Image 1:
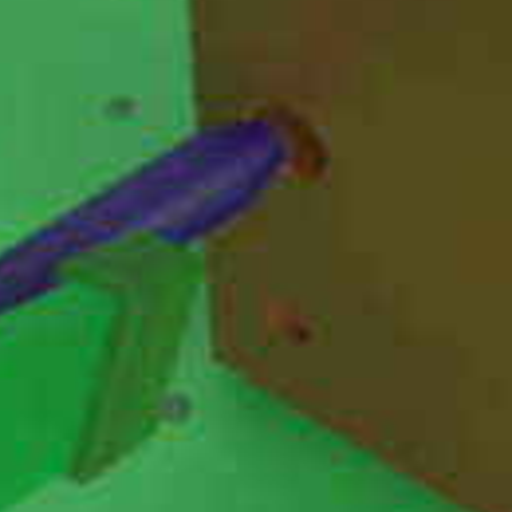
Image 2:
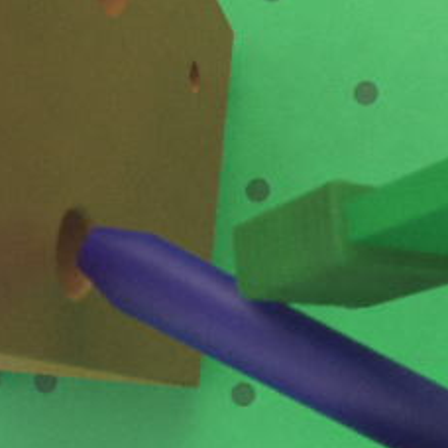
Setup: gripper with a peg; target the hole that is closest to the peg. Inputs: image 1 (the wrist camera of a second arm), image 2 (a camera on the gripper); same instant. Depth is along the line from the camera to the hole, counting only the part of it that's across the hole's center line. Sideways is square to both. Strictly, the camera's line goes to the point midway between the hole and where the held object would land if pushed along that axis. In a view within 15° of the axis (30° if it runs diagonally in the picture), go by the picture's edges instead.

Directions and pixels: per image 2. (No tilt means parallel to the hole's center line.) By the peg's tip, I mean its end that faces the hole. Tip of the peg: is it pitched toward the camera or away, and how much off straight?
Toward, 6°

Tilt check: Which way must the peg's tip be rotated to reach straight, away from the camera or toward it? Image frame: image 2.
The tip must be rotated 6° away from the camera.

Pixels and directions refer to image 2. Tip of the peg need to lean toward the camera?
No

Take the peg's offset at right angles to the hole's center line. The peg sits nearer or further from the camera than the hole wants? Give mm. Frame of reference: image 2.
Nearer, 3.5 mm.

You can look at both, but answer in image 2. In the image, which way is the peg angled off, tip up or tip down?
Tip up

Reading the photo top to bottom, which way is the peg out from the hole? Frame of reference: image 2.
Toward the top

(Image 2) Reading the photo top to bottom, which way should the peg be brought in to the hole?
Toward the bottom
